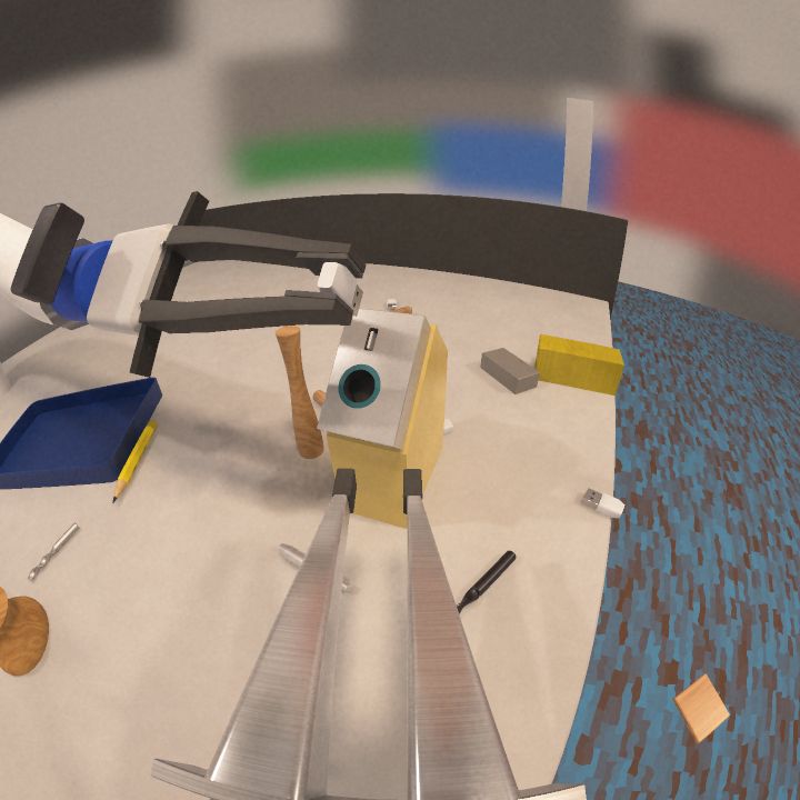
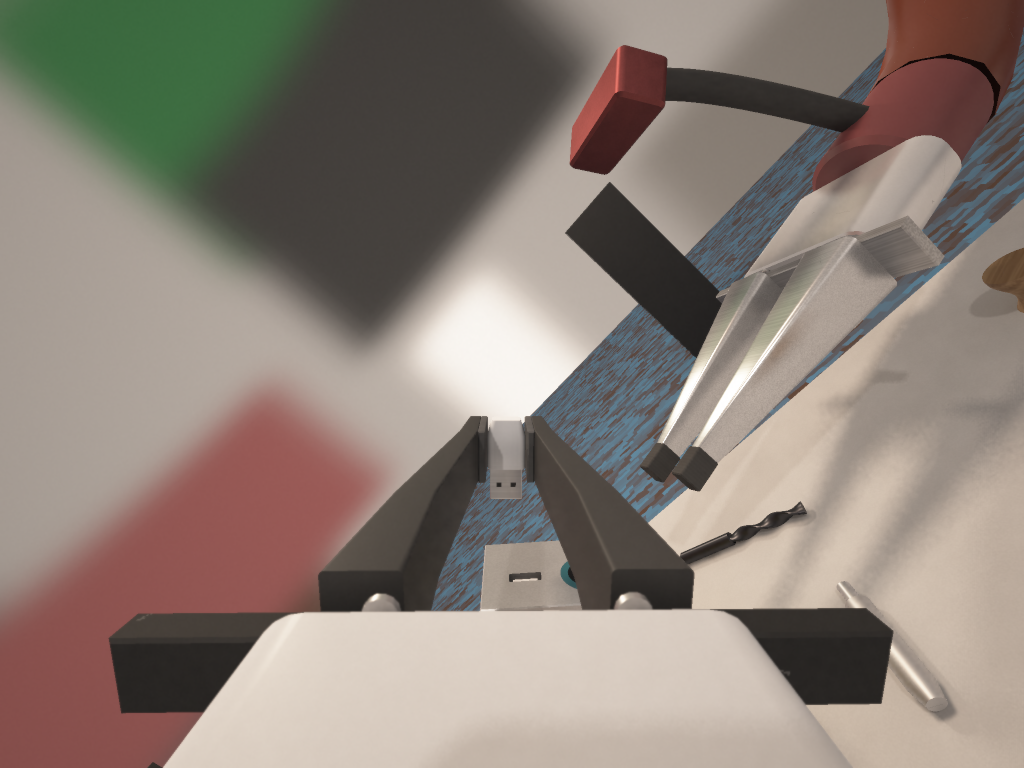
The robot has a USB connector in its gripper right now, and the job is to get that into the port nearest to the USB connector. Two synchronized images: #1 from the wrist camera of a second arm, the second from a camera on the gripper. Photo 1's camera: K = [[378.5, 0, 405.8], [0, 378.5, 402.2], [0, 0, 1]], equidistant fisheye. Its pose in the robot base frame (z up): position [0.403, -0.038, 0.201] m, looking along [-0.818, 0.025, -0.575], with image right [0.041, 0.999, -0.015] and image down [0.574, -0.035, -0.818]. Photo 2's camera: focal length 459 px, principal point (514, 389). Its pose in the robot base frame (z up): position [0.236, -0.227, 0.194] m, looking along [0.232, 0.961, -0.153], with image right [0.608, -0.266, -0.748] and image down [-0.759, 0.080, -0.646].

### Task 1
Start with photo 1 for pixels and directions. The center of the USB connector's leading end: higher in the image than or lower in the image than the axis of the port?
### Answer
higher

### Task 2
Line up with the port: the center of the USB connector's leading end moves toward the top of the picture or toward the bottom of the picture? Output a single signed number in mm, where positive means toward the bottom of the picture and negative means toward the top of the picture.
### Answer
5

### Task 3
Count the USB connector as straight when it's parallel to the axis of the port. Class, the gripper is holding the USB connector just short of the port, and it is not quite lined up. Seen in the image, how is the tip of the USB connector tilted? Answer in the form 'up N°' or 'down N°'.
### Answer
up 4°

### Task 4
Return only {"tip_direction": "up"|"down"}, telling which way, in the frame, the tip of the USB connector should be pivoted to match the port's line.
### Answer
{"tip_direction": "down"}

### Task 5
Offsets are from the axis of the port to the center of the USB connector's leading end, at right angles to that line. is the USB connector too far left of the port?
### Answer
no

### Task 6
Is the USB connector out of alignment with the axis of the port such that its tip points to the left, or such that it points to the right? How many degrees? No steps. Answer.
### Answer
left, 1°

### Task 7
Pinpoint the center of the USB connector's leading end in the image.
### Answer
(355, 303)

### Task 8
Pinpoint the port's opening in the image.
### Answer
(371, 339)

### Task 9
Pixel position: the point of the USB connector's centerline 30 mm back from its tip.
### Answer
(328, 275)

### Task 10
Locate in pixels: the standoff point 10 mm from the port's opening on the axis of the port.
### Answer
(364, 332)

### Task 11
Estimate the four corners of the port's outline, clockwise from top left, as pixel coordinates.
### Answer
(369, 327), (378, 328), (372, 351), (363, 350)

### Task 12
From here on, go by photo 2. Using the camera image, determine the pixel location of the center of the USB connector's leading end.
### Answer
(506, 496)

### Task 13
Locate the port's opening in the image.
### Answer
(525, 576)

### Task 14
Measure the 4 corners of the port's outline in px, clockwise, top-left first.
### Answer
(508, 573), (540, 571), (541, 579), (508, 582)

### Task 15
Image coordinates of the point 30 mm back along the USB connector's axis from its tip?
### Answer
(506, 420)

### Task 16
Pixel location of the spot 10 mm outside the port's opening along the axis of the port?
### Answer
(523, 553)

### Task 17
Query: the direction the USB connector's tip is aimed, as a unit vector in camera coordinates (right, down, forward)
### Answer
[-0.01, 0.98, 0.17]

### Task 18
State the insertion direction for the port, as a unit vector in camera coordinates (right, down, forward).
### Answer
[0.06, 0.98, 0.21]

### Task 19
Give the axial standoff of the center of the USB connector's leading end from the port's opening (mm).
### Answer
33 mm

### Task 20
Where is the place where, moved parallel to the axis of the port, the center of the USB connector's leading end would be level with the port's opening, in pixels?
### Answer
(511, 573)

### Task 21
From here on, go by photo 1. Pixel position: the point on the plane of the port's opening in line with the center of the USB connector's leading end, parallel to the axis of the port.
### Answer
(378, 330)

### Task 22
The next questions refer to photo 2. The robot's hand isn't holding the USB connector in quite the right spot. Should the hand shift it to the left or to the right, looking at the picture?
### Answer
It should shift it to the right.

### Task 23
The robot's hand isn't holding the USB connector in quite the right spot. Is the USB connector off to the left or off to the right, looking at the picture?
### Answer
It's off to the left.
